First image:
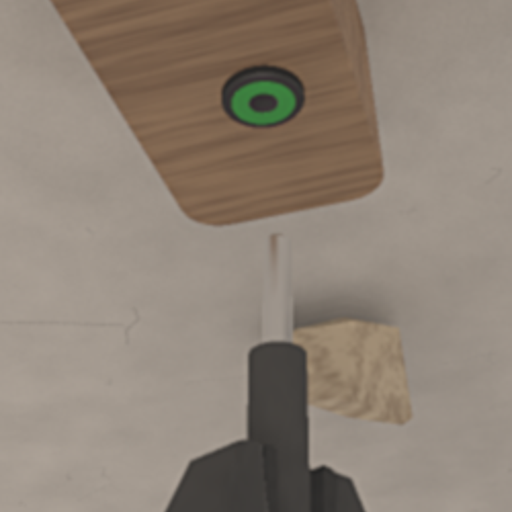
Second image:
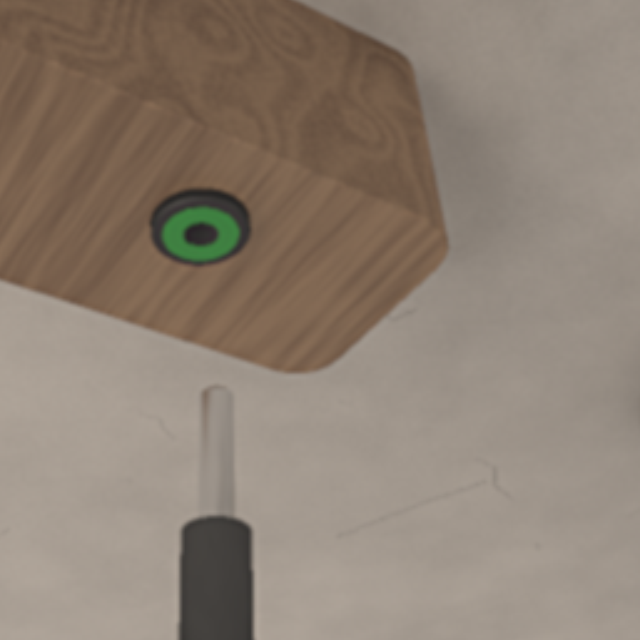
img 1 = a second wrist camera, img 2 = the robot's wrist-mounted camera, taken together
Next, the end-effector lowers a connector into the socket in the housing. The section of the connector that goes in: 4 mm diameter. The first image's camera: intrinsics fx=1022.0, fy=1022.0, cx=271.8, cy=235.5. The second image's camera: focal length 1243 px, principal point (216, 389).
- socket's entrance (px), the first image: (263, 103)
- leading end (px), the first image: (277, 239)
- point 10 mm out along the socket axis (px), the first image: (266, 154)
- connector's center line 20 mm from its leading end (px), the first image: (277, 368)
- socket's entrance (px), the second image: (200, 234)
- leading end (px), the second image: (216, 392)
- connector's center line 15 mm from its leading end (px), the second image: (216, 507)
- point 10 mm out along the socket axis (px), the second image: (203, 295)
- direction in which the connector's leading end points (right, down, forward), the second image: [0.00, -0.83, 0.56]
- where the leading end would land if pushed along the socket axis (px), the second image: (208, 233)
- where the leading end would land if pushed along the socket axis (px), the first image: (268, 105)
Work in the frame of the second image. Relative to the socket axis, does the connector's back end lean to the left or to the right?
left
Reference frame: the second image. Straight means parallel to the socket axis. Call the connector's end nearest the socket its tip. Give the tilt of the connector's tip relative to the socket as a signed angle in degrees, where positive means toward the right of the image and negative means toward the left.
+2°
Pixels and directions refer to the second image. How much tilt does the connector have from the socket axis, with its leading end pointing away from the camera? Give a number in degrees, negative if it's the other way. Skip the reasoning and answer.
-2
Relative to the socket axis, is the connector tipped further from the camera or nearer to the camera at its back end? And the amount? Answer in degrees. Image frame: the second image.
2° further
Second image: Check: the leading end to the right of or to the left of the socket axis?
right
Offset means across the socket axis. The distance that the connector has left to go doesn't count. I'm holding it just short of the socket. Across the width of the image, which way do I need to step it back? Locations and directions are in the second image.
To the left.
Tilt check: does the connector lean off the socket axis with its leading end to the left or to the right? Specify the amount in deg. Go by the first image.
3° right
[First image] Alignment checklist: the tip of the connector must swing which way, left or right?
left
